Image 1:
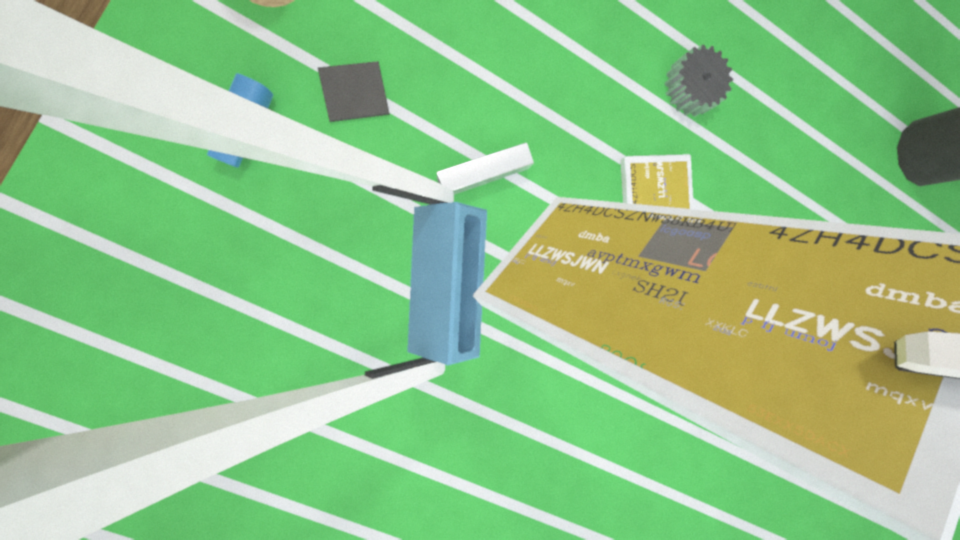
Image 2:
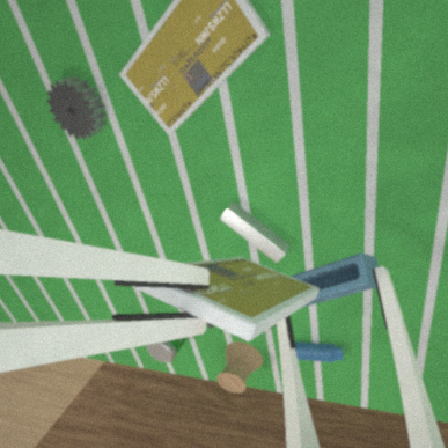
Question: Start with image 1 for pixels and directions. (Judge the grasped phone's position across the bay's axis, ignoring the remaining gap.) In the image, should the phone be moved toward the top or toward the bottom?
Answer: Bottom
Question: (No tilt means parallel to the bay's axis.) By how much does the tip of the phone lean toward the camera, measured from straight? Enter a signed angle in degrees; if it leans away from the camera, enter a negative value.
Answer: -12°
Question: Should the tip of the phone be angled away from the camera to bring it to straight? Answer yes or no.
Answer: no
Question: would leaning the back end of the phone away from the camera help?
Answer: yes
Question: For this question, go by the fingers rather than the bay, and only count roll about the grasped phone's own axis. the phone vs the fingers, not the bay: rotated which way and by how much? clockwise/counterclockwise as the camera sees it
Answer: clockwise, 18°
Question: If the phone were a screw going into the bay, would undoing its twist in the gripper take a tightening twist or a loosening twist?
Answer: It would take a loosening twist of 18 degrees.
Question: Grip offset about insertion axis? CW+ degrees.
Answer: +18°
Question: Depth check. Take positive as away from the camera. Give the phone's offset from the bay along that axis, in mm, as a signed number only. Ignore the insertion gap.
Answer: +7.2
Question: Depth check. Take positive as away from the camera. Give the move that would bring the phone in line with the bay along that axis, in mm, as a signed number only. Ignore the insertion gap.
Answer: -7.2
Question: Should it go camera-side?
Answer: Yes.
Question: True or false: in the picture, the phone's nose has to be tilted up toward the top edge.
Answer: False
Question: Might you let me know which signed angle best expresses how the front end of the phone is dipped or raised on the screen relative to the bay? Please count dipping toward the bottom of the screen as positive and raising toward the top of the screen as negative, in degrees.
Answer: -11°
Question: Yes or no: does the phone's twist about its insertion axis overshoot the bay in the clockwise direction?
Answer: Yes
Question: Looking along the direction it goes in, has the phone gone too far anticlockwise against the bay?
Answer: No
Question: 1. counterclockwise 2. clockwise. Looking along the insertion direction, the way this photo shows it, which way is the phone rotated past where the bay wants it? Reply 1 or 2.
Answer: 2
